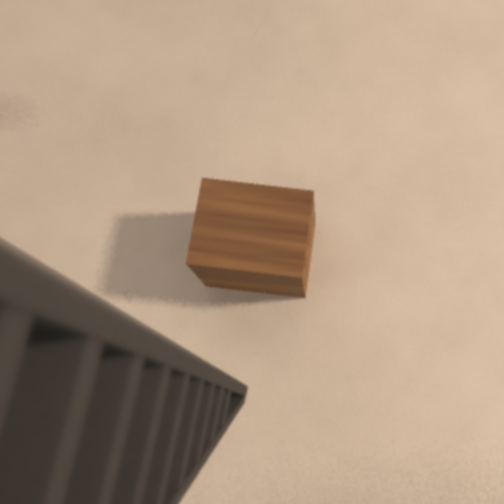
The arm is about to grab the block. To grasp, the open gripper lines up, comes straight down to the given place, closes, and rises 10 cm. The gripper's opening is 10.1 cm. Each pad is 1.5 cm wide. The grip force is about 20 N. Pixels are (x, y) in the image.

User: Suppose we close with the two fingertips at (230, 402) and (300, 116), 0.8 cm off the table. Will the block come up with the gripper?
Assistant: Yes
